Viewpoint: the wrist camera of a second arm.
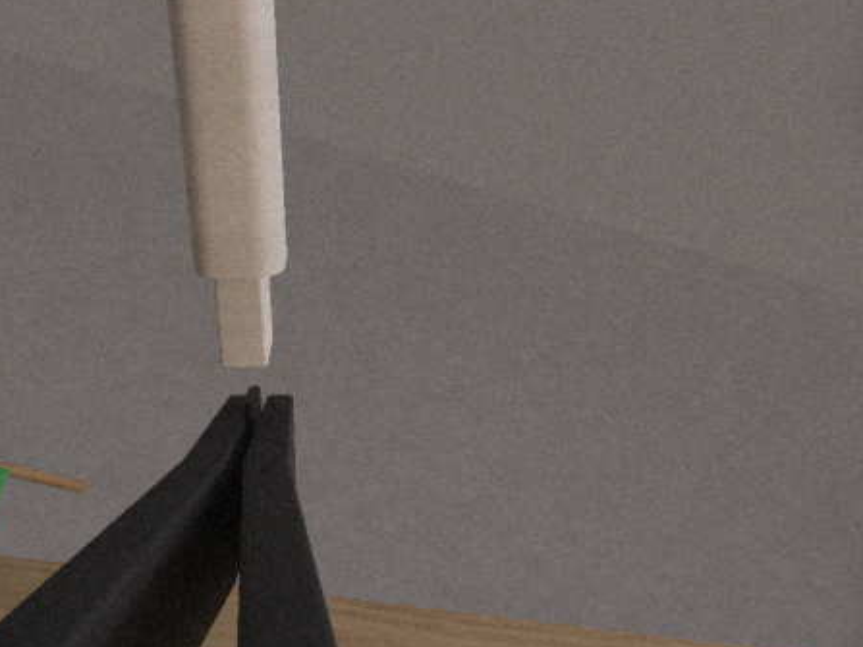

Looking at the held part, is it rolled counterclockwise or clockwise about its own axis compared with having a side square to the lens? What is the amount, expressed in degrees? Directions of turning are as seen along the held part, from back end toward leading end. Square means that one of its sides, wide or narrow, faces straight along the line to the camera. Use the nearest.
7 degrees clockwise
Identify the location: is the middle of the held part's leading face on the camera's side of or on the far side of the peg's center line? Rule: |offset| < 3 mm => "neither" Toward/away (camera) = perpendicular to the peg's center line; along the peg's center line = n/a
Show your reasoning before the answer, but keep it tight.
Leading end at (248, 353), peg at (252, 394)
Gap along the axis ≈ 9.8 mm
Pushed straight on, it lands at (252, 415)
Its miss has a component of 21.1 px towards the camera
Scale that way ≈ 3.01 px/mm
Offset = 21.1 / 3.01 = 7.0 mm
Answer: camera's side
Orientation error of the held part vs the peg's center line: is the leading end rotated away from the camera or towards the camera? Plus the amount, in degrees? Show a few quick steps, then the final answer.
Leading end at (248, 353)
30 mm back along its center line: (231, 131)
If it were straight, that would be at (231, 131)
The difference has a component of 0.0 px away from the camera
At about 1.4 px/mm, that's 0.0 / 1.4 = 0.0 mm
Its back end leans asin(0.0 / 30) = 0° that way
Answer: 0 degrees
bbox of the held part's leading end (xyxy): [221, 339, 272, 368]
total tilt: 0 degrees
